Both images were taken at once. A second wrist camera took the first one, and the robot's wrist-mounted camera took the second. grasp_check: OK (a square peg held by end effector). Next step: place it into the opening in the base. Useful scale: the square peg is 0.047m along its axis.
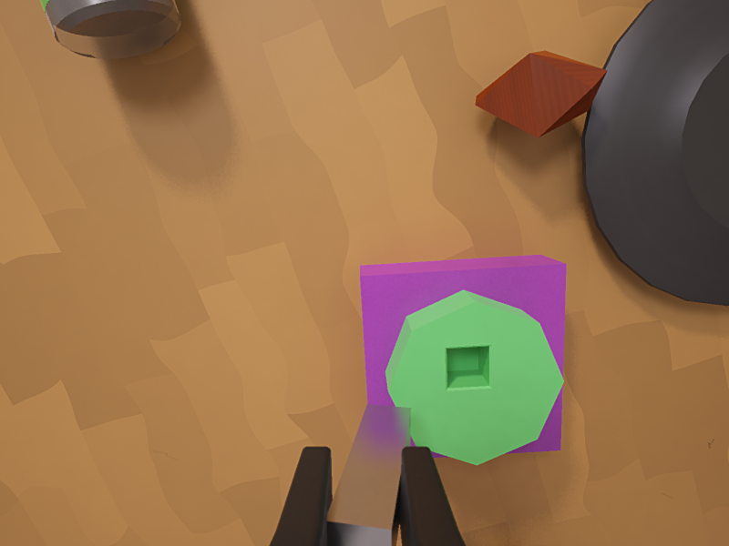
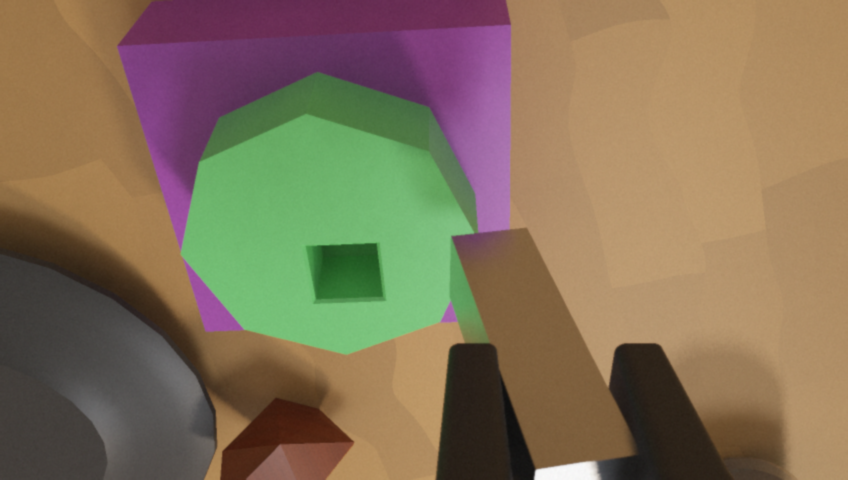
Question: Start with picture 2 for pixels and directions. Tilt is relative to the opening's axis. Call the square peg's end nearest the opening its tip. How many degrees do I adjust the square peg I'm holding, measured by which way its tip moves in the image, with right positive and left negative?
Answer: 11°

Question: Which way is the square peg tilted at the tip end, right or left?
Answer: Left

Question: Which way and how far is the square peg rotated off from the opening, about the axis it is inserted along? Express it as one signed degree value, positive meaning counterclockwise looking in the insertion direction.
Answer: -3°

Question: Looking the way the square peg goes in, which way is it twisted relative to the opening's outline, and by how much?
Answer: Clockwise, 3°

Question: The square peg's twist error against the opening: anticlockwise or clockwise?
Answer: The twist error is clockwise.

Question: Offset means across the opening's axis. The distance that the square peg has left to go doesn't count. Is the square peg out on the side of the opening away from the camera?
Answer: No

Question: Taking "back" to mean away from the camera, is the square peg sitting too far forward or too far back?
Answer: too far forward

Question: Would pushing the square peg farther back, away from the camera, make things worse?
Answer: No

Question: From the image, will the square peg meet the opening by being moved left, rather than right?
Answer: Yes

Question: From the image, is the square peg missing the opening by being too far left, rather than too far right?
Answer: No
